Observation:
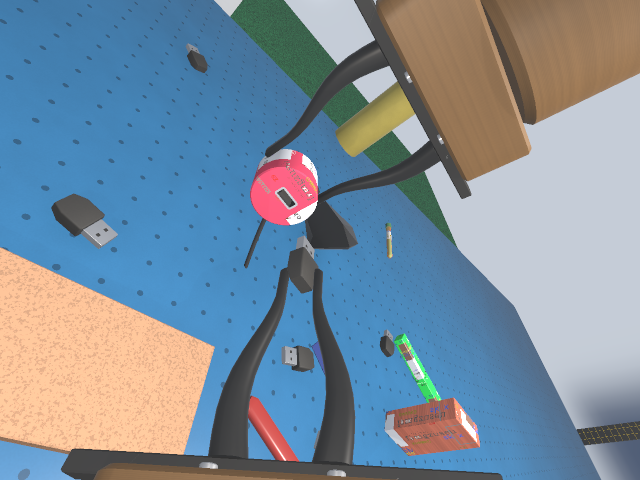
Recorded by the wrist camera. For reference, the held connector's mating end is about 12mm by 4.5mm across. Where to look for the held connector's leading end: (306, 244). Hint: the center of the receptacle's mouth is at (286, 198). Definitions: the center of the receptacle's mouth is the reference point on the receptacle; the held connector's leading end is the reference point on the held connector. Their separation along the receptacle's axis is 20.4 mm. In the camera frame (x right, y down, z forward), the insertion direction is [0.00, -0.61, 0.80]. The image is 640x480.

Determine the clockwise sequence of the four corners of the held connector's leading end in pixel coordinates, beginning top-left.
(297, 237), (304, 235), (314, 250), (307, 252)
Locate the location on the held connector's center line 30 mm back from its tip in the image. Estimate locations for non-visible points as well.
(301, 284)
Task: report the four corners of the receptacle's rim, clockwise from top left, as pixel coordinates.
(276, 192), (283, 188), (295, 204), (289, 207)
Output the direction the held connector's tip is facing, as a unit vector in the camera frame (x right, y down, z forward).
[0.06, -0.63, 0.77]
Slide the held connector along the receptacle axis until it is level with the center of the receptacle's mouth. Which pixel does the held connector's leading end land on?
(306, 222)
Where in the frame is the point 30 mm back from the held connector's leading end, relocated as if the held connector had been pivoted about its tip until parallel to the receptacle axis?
(304, 283)
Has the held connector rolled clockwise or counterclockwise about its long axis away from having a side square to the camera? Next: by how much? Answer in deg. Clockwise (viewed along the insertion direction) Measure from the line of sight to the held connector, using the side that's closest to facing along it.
Counterclockwise, 33°
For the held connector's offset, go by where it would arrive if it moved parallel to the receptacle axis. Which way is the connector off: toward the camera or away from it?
Away from the camera, 15.8 mm.
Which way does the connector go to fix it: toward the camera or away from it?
Toward the camera, 15.8 mm.
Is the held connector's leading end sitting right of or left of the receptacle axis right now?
Right
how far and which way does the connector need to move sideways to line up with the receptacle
13.2 mm left
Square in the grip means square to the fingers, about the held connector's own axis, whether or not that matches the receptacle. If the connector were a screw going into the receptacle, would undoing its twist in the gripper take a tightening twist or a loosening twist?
It would take a tightening twist of 26 degrees.
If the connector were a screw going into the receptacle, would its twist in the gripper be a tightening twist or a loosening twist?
It would be a loosening twist of 26 degrees.
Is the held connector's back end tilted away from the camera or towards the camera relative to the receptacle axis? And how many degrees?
Away, 2°
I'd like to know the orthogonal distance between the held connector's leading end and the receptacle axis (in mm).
20.6 mm
